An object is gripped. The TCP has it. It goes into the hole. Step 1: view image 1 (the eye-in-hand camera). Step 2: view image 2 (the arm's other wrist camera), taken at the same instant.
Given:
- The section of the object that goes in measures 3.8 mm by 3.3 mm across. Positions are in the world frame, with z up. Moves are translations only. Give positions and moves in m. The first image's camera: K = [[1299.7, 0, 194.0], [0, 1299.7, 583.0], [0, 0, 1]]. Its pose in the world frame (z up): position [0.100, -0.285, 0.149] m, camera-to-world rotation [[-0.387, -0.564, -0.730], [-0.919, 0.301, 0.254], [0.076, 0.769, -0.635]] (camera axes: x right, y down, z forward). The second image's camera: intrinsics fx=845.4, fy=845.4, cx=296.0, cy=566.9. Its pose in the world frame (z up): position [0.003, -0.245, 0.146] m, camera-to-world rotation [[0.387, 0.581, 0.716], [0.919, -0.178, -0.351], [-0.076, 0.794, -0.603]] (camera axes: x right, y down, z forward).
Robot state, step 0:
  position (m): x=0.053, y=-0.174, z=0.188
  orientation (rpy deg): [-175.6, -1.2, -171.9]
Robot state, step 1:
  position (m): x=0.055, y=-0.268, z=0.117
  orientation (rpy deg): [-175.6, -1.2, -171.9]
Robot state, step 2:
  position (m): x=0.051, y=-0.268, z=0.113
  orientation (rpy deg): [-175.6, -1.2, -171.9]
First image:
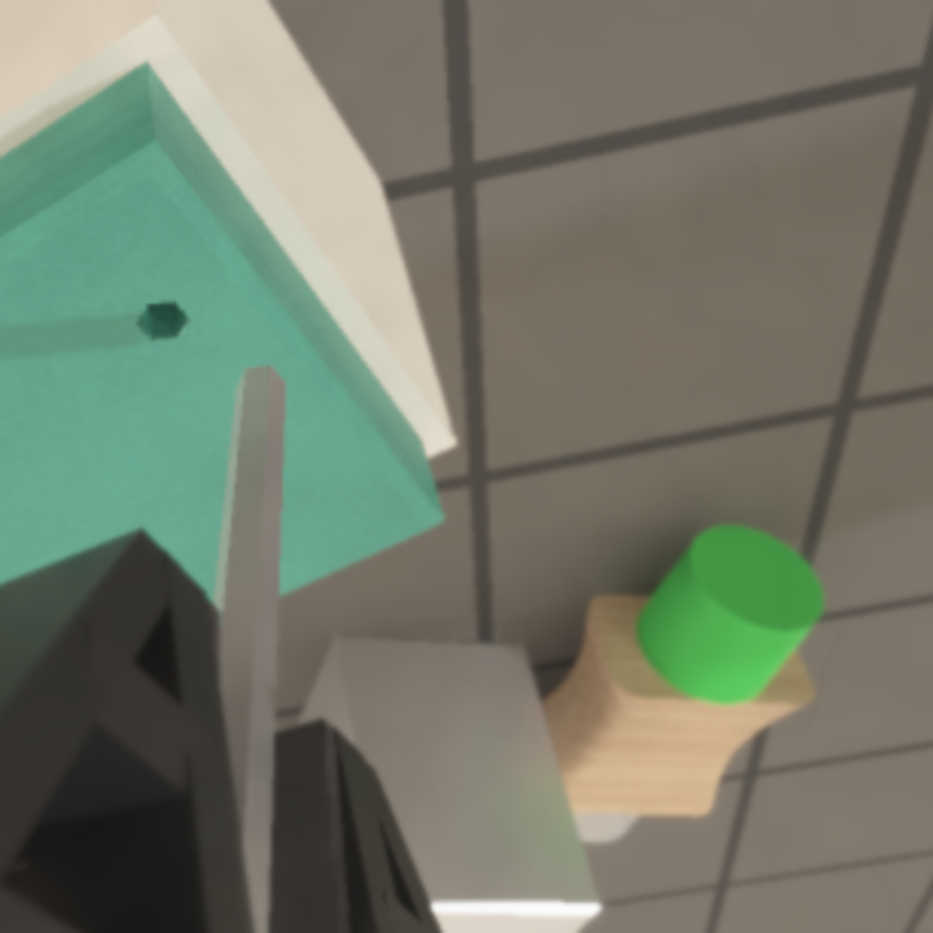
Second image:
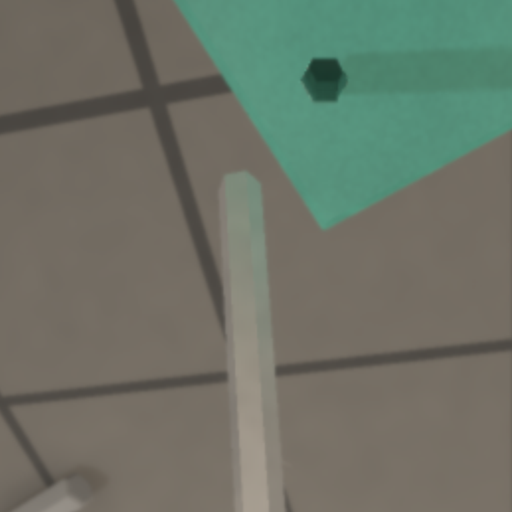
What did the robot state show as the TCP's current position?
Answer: x=0.051, y=-0.268, z=0.113

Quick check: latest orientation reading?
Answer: [-175.6, -1.2, -171.9]
